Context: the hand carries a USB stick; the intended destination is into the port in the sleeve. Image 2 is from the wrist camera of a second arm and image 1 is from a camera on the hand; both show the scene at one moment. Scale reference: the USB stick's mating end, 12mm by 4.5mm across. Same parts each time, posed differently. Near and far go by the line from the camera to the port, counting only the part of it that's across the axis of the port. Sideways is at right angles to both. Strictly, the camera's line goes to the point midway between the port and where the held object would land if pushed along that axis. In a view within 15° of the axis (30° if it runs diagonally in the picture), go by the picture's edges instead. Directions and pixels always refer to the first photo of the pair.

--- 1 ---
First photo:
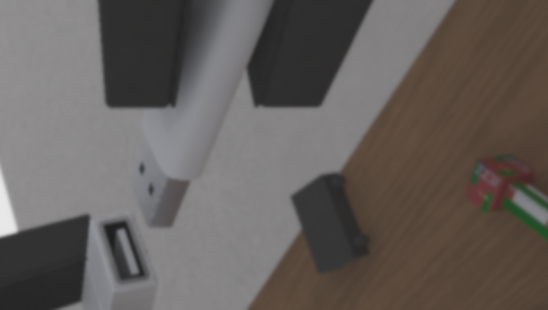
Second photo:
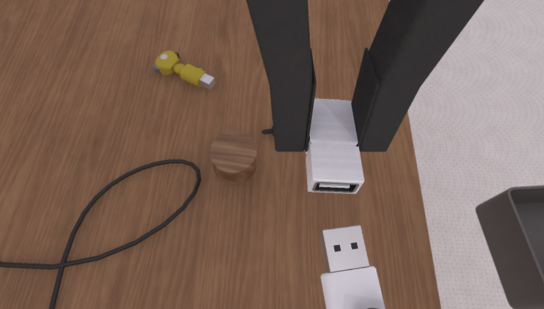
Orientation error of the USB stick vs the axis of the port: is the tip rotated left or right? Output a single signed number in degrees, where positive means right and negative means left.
-7.5
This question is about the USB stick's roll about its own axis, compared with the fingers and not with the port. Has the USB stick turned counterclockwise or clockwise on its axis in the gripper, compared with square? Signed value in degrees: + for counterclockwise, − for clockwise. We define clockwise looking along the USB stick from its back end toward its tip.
12.6

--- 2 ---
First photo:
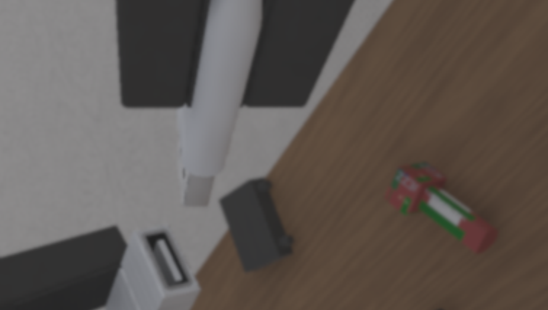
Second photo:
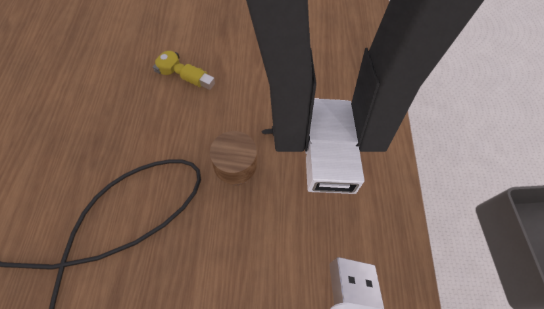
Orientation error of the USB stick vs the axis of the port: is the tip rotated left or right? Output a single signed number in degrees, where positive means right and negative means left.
6.6
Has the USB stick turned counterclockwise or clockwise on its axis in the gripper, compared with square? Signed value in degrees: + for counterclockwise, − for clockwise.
0.0
